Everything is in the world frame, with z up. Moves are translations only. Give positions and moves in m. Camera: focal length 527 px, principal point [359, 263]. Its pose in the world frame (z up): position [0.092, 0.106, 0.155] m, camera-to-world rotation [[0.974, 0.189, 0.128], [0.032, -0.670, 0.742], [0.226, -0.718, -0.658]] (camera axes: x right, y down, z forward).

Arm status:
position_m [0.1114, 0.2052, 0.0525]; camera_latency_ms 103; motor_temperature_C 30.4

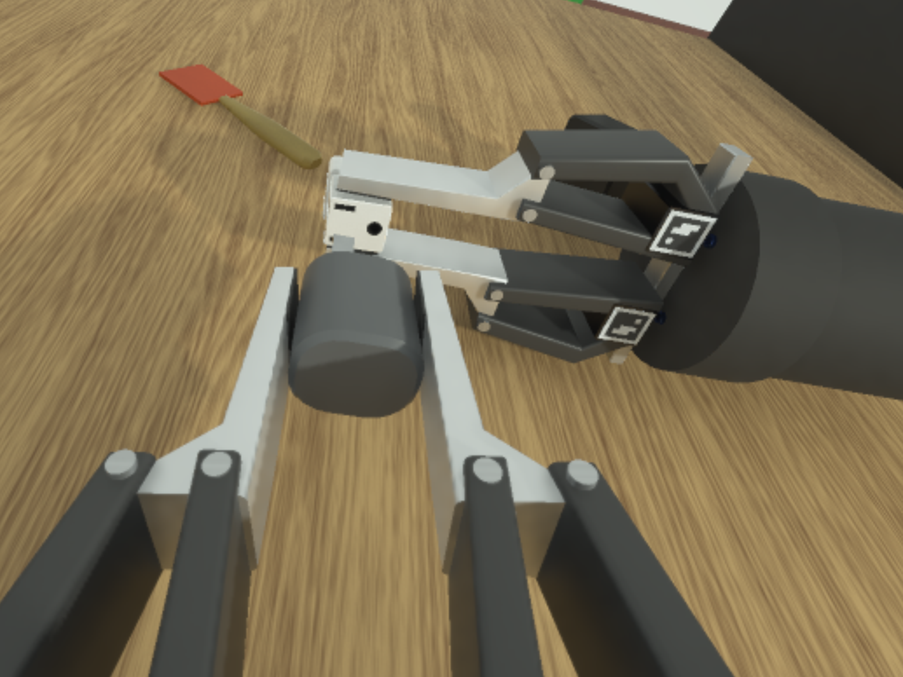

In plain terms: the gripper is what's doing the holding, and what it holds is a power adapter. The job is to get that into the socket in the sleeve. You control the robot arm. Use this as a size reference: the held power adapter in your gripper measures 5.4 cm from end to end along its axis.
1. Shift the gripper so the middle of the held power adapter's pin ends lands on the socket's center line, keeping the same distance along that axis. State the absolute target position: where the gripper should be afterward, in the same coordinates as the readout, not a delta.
[0.1113, 0.2055, 0.0544]
